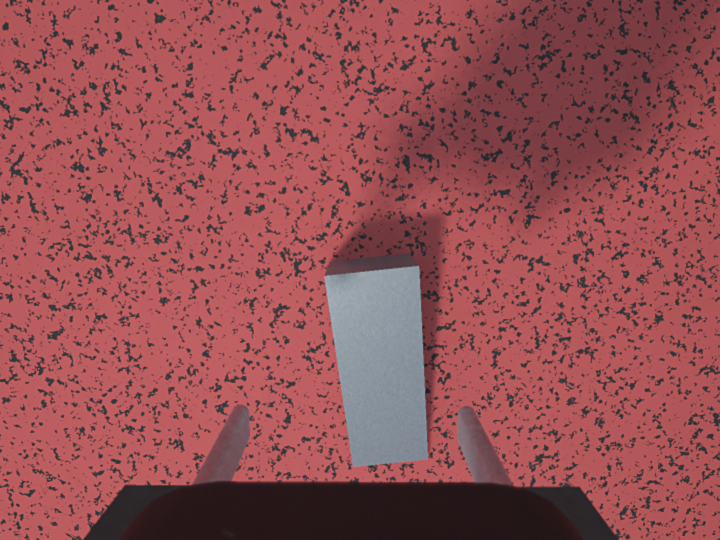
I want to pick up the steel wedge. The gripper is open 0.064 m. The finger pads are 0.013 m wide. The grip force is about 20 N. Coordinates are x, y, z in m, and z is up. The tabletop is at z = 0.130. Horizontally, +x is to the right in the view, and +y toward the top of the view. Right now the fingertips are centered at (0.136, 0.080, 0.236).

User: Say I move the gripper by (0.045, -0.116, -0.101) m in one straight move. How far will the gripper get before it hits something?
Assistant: All the way

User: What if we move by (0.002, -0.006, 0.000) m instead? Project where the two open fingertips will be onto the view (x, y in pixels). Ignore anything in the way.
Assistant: (256, 439) and (462, 440)

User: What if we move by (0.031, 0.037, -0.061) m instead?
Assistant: (351, 269) and (504, 271)

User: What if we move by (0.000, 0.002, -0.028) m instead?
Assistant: (266, 381) and (441, 382)

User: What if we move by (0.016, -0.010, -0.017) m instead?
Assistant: (307, 426) and (490, 427)

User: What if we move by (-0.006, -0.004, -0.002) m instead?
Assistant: (231, 431) and (435, 432)

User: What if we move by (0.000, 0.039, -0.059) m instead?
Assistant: (276, 267) and (431, 269)
